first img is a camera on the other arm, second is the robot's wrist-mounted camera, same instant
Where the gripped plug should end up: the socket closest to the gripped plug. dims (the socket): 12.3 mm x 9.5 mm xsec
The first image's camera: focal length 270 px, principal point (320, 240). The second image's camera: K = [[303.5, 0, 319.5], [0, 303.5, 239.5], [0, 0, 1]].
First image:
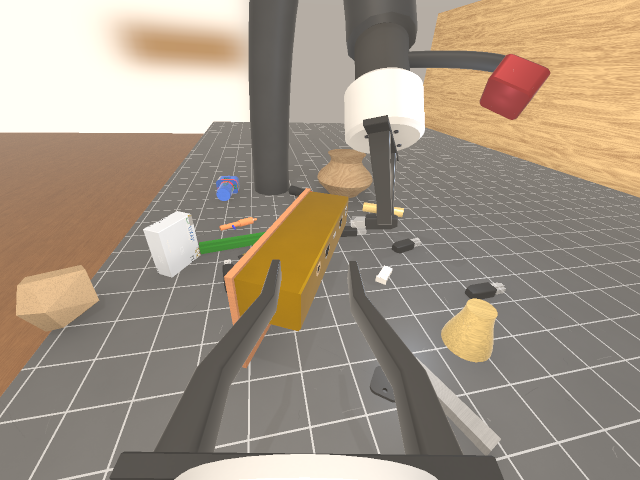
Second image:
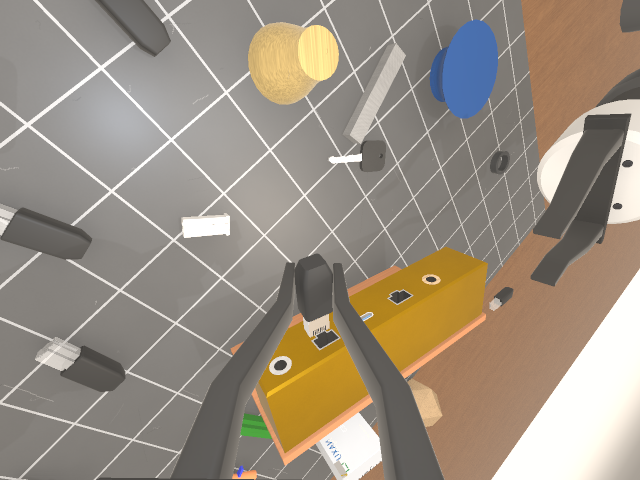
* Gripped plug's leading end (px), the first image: (351, 221)
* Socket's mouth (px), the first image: (340, 221)
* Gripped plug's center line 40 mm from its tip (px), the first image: (391, 221)
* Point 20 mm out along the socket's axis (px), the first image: (360, 225)
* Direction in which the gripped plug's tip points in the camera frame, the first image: [-0.95, -0.01, 0.31]
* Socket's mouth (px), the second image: (326, 339)
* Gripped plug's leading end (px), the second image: (316, 328)
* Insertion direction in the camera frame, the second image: [0.14, 0.89, 0.44]
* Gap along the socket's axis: 10 mm
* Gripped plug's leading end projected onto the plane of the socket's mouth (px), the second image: (319, 343)
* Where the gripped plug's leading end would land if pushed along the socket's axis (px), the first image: (341, 219)
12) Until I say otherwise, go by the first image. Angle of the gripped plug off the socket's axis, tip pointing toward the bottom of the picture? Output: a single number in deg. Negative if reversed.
10
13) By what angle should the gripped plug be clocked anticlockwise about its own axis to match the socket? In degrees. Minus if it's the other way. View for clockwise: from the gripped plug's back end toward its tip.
4
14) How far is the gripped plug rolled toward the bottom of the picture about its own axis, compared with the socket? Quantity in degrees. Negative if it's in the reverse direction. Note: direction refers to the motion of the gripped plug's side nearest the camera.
-4
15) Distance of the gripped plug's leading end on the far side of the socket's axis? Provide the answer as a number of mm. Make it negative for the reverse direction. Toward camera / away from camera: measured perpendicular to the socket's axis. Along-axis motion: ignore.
4
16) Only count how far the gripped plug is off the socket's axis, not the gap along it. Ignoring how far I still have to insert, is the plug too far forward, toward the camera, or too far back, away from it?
It's too far back.
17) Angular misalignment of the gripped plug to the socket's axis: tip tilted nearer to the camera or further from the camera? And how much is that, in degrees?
Further, 5°
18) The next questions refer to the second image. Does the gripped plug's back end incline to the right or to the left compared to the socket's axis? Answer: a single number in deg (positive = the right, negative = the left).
5
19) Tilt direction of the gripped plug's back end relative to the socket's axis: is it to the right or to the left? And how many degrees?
Right, 5°
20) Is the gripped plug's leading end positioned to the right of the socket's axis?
No
